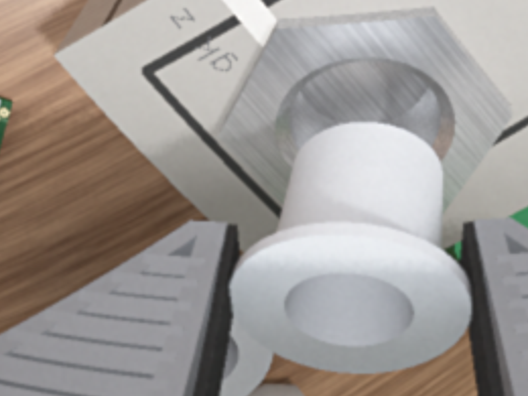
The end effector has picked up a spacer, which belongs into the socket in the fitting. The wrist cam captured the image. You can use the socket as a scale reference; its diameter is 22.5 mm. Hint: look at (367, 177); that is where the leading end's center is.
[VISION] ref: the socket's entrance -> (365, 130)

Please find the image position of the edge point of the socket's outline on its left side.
(288, 132)
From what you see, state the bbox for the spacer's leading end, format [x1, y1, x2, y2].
[293, 122, 442, 226]
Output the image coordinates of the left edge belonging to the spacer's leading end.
(293, 174)
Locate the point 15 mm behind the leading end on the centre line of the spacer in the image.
(356, 255)
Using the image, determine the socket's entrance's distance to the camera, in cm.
12.7 cm
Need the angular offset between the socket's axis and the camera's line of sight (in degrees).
37
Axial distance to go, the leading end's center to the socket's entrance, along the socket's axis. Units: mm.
10.0 mm
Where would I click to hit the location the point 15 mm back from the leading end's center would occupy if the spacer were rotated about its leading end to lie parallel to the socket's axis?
(369, 251)
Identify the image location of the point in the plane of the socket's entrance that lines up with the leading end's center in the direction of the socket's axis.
(366, 135)
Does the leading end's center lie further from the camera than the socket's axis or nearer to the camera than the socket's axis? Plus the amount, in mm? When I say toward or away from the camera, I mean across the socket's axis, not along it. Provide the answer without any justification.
1.0 mm further
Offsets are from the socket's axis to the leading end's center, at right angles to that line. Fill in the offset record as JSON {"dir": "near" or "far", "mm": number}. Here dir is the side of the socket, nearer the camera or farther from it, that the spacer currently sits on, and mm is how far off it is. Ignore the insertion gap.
{"dir": "far", "mm": 1.0}
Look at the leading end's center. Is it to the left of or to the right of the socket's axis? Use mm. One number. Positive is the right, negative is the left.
+0.1
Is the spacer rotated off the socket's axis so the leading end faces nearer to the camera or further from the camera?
nearer
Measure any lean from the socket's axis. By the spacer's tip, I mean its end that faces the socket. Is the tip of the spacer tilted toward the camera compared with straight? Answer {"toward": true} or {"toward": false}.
{"toward": true}
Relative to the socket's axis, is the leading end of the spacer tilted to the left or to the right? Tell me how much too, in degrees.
6° right
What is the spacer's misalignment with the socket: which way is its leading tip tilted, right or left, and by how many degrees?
Right, 6 degrees
